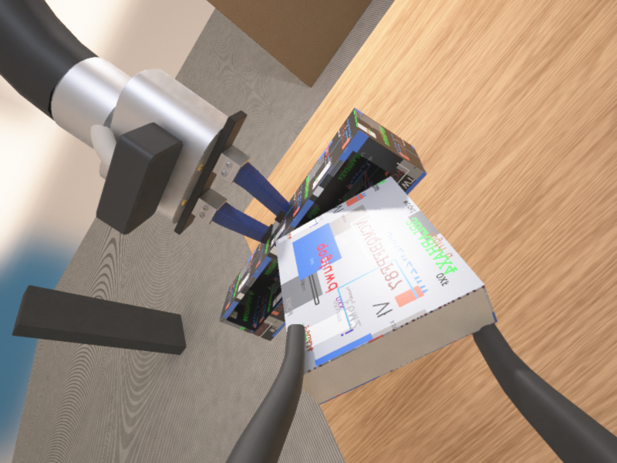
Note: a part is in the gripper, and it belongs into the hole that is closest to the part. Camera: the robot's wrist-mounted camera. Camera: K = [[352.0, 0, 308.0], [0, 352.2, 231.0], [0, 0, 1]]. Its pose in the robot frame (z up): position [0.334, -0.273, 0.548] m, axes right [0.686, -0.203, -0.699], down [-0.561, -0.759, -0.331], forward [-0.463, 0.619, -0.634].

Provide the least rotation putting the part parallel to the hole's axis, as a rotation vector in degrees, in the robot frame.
[-4, -4, -10]
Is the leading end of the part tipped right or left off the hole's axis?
Left
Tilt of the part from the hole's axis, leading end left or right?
Left
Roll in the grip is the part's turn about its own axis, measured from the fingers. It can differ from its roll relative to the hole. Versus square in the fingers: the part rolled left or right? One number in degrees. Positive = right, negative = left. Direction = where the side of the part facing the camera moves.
-27
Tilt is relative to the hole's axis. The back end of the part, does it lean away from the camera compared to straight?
No
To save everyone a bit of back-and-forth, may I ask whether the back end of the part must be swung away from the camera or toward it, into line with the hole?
Away
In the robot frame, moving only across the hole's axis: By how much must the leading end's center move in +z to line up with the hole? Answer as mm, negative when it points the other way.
4
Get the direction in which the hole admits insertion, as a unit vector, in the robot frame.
[0.00, 0.95, -0.33]
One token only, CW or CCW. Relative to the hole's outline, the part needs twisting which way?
CCW
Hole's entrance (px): (331, 213)
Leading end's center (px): (339, 222)
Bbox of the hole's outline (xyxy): [281, 150, 391, 262]
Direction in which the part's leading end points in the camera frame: [-0.15, -0.53, 0.84]
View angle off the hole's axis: 35°
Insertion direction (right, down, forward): [0.04, -0.61, 0.79]
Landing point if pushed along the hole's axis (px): (339, 213)
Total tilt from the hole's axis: 12°
